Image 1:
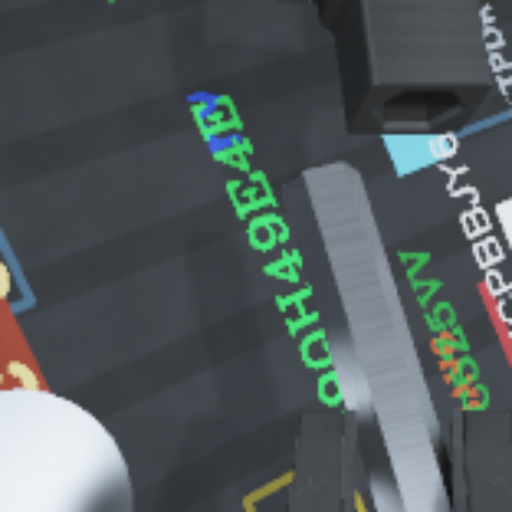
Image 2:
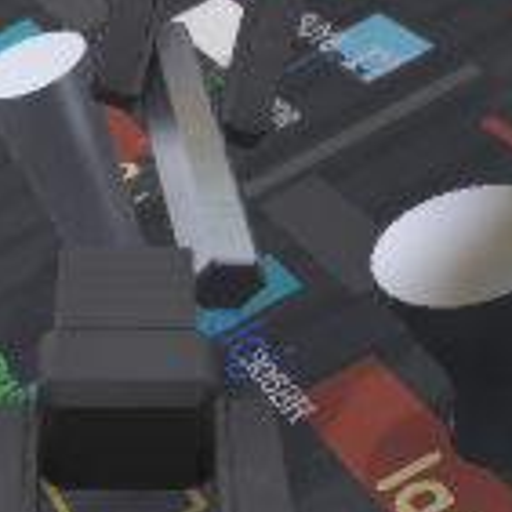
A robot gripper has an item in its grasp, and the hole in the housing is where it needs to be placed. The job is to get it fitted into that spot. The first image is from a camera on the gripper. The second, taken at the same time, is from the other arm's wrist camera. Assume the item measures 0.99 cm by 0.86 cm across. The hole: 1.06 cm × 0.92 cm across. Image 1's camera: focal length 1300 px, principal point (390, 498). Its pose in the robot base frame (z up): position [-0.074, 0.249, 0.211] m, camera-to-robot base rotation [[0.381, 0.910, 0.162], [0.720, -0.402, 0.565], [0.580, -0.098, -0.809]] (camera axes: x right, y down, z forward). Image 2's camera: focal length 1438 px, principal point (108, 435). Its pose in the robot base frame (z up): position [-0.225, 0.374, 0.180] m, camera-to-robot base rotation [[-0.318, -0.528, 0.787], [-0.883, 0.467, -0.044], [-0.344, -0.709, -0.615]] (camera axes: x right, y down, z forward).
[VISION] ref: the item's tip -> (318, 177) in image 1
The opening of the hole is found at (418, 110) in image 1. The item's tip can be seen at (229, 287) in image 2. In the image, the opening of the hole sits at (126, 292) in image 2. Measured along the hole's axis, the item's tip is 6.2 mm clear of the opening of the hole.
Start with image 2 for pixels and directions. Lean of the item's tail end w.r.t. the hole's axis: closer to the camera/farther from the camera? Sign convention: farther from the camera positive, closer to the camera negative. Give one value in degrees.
-4
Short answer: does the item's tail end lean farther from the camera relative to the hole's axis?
No
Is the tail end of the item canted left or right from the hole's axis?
Left
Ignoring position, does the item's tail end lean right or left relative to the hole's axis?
Left
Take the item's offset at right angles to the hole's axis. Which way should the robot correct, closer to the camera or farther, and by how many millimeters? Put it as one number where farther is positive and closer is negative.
-5.3 mm
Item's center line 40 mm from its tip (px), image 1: (415, 491)
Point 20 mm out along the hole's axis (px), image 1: (441, 269)
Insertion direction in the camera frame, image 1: [-0.13, -0.98, 0.14]
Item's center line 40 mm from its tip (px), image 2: (171, 82)
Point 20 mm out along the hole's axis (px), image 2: (125, 184)
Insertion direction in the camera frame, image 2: [-0.01, 0.73, -0.69]
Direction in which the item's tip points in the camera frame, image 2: [0.14, 0.76, -0.64]
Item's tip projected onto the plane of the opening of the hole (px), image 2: (231, 323)
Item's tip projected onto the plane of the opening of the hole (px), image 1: (312, 128)
